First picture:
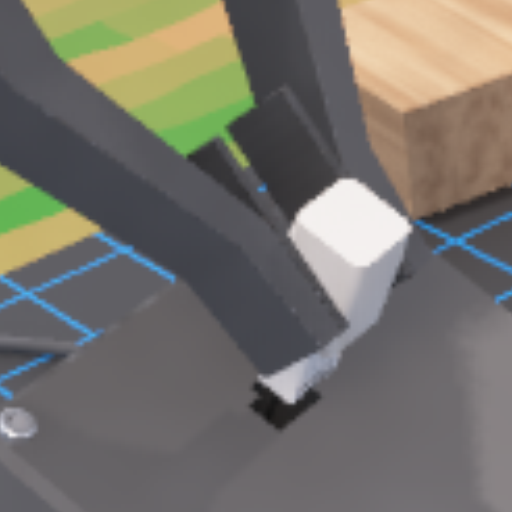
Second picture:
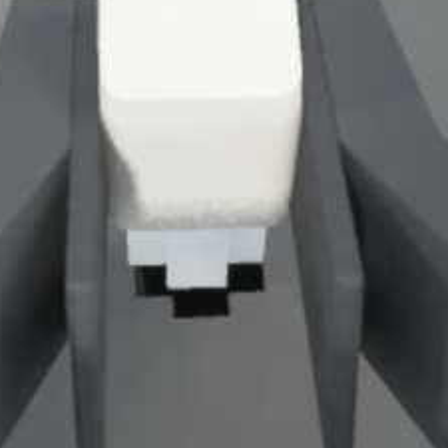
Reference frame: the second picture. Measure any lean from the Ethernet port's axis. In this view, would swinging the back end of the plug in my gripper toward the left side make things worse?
No
